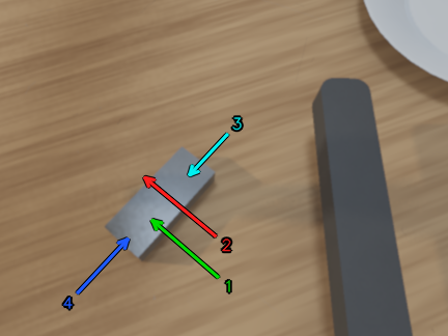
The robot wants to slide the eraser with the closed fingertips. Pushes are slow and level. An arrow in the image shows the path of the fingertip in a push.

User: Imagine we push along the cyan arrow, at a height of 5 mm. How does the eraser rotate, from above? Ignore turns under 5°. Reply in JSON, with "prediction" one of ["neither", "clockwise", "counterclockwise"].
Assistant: {"prediction": "neither"}
